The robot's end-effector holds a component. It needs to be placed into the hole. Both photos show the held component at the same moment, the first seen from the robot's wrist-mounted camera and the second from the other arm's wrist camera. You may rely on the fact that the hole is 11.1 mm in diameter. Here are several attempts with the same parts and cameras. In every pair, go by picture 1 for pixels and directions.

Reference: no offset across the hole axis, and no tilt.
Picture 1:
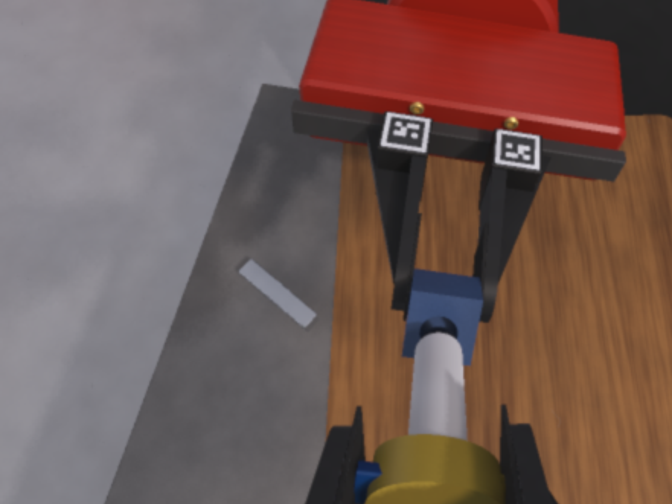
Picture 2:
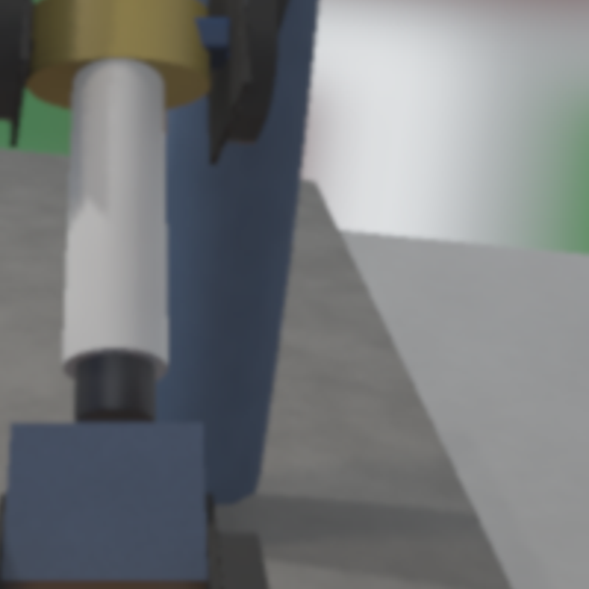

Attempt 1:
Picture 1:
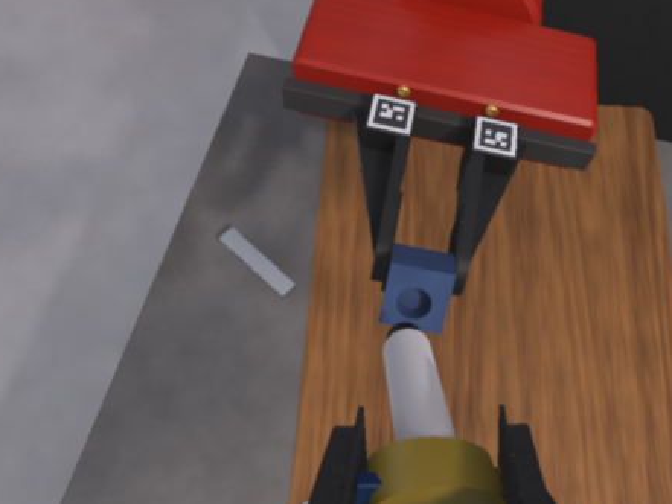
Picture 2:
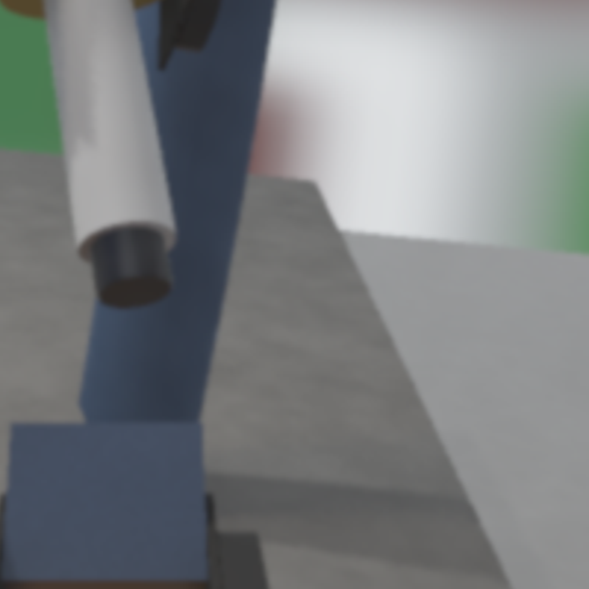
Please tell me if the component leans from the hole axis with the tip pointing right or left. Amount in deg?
9° left

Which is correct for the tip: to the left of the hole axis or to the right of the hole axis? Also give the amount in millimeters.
2 mm left

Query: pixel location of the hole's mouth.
(413, 303)

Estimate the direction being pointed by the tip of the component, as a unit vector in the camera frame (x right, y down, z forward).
[-0.17, -0.36, 0.92]

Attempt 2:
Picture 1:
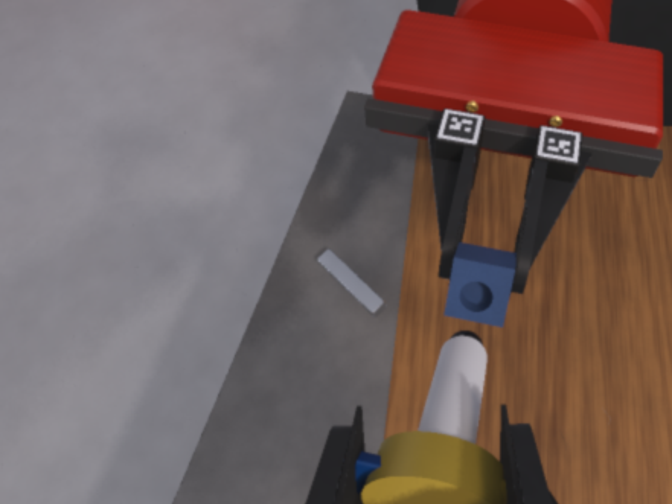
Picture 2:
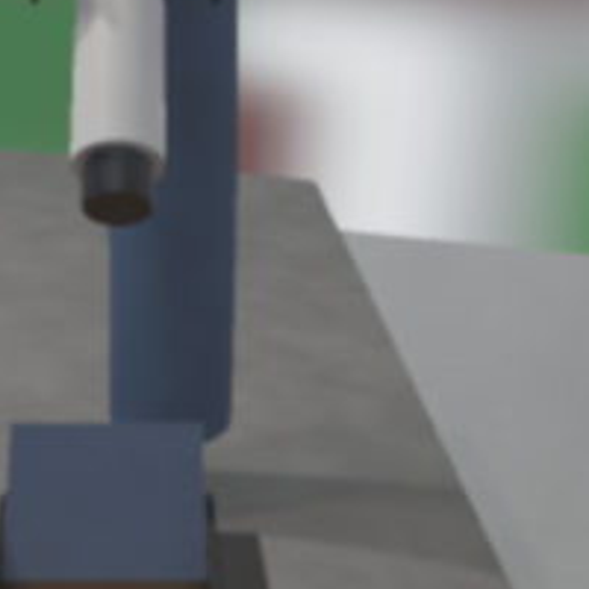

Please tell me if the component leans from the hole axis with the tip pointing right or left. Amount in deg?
0°

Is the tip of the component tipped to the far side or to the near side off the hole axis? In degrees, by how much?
0°

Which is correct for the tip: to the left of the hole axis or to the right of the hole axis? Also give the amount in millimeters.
0 mm

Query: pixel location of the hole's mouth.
(476, 296)

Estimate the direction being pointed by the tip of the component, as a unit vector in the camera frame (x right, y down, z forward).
[0.14, -0.30, 0.94]

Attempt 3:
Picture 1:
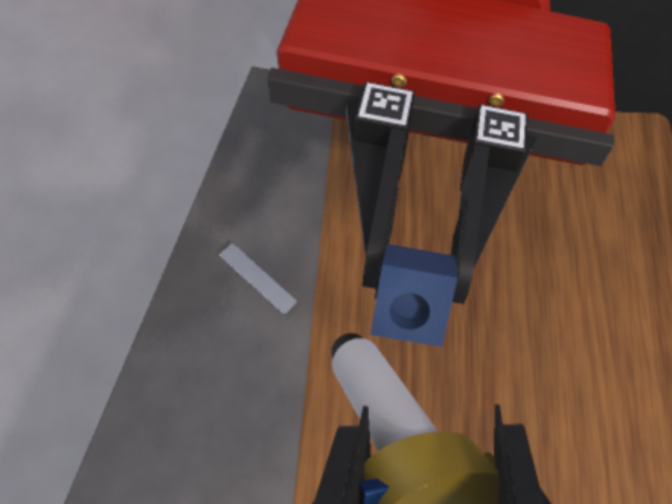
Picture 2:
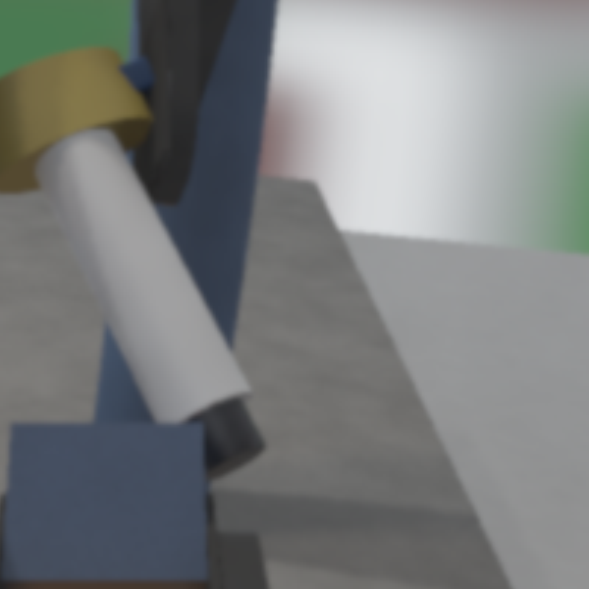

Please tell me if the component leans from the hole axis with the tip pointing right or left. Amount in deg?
25° left

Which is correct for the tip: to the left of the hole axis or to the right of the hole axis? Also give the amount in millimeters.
14 mm left

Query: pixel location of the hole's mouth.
(409, 311)

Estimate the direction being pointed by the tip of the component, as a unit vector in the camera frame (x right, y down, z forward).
[-0.44, -0.30, 0.85]
